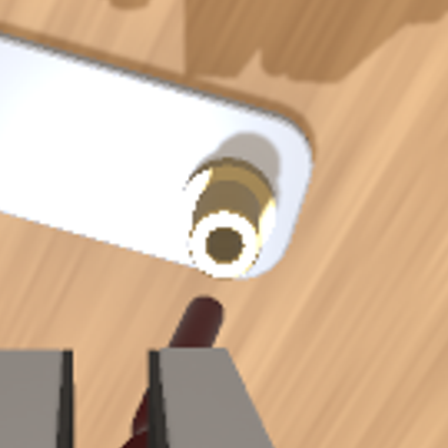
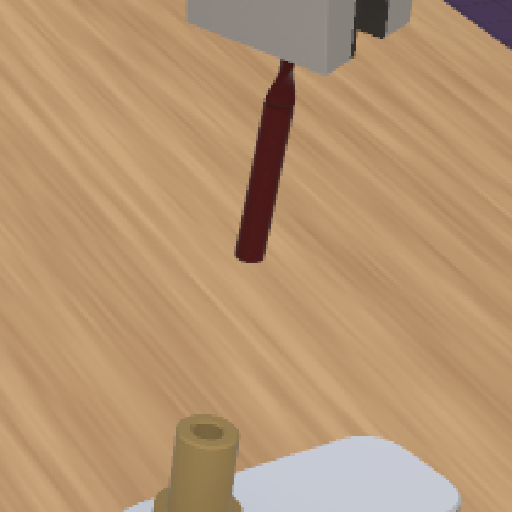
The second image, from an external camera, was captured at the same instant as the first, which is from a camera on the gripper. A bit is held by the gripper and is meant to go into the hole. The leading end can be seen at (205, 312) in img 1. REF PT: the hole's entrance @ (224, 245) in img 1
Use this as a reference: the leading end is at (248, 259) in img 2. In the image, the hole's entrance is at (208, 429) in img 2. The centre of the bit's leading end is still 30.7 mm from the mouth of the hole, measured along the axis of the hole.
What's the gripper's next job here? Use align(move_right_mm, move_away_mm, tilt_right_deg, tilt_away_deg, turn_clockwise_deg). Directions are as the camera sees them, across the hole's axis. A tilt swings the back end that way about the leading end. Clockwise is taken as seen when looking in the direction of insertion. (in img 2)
align(-2.6, 0.2, -3, -7, 0)
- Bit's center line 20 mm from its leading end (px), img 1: (171, 389)
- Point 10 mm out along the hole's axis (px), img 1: (222, 270)
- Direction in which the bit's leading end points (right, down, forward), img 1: [0.22, -0.43, 0.88]
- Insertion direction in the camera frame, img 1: [0.09, -0.42, 0.90]
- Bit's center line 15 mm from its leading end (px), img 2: (267, 164)
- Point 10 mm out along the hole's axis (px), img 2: (215, 375)
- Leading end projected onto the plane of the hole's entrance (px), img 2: (225, 433)
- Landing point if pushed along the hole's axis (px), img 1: (214, 228)
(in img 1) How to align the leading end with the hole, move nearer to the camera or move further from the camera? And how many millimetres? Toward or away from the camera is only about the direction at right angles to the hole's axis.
2 mm further
